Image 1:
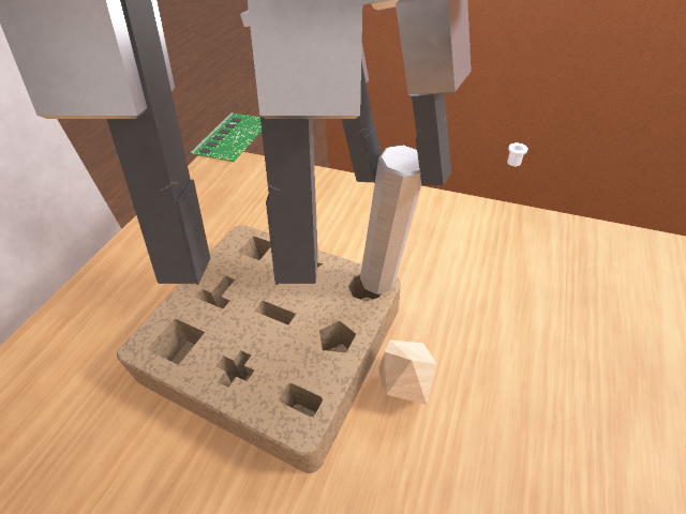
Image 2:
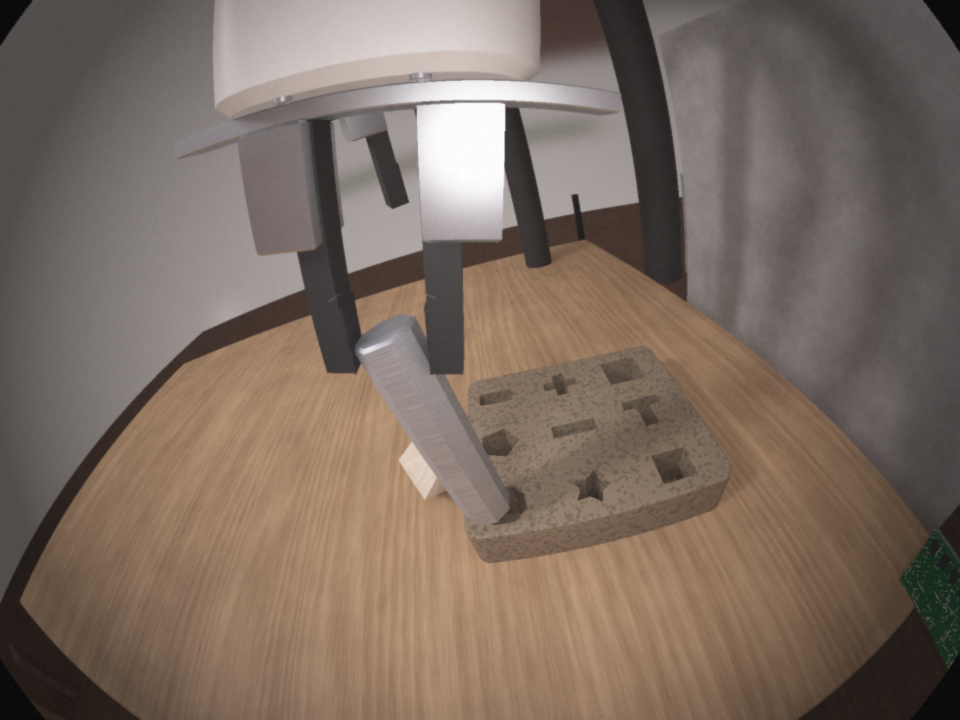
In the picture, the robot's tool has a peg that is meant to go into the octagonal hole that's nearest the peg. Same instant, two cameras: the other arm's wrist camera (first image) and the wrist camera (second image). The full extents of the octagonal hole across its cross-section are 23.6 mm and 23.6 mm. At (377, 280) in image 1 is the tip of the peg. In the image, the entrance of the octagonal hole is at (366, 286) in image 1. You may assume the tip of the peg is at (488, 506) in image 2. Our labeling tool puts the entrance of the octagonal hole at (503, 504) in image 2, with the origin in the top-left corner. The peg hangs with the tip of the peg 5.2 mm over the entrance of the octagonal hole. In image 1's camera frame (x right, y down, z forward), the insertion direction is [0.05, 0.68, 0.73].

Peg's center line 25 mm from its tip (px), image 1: (382, 258)
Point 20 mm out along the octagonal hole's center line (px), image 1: (366, 267)
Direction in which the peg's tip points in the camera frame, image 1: [-0.06, 0.63, 0.78]
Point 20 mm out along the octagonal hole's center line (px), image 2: (495, 481)
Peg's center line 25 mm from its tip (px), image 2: (470, 478)
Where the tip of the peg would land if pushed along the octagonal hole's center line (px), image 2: (490, 512)
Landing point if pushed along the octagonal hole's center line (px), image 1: (377, 285)
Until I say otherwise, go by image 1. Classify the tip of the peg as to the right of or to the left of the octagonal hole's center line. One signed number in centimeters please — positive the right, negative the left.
0.78
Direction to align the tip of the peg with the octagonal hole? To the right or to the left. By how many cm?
0.78 cm left
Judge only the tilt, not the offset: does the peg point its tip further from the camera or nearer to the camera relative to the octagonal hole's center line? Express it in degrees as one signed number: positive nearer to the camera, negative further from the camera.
-4
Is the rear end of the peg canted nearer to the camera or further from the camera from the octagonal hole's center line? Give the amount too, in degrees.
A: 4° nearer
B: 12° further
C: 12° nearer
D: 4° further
A
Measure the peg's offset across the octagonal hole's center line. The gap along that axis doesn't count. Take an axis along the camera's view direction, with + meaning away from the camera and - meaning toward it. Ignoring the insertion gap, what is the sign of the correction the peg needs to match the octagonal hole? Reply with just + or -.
-
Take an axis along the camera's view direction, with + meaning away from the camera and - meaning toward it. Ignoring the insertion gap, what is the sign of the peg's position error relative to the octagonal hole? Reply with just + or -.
+
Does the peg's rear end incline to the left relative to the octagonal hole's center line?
No
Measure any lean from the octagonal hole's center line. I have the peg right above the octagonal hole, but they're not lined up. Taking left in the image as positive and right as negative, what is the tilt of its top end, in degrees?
-6°
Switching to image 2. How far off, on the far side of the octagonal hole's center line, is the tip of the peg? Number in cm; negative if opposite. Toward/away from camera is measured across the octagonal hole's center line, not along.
-0.23
